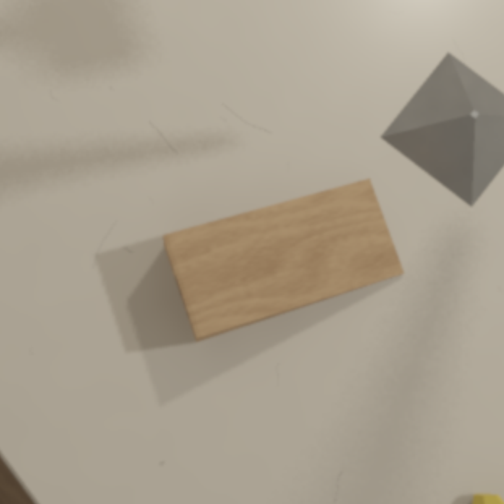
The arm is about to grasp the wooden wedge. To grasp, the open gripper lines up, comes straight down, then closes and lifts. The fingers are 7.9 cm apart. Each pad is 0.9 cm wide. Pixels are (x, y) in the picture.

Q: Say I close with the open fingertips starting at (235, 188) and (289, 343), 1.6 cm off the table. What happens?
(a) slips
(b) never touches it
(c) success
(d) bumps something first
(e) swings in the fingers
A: c
